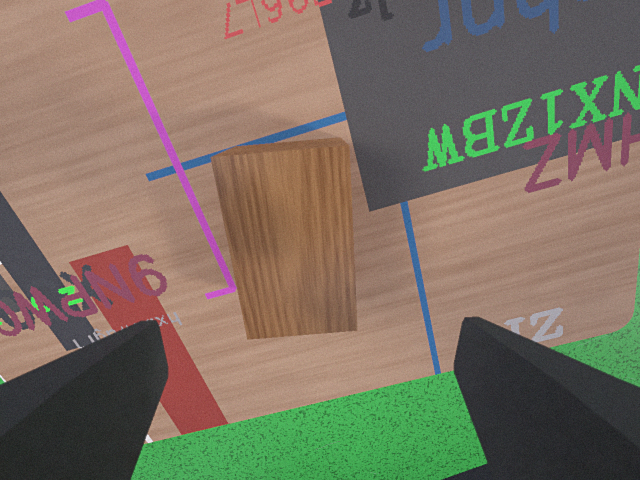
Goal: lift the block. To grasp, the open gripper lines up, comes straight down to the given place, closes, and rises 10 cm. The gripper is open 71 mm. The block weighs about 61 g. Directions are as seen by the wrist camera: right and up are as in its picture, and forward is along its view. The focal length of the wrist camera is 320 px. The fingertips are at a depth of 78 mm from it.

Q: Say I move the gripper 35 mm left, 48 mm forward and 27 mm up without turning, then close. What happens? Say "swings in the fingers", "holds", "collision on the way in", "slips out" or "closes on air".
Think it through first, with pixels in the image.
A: Open fingertips: [134, 236] and [316, 235]
Their height above the table: 18 mm
Way in: a finger hits the block at [317, 235].
Answer: collision on the way in
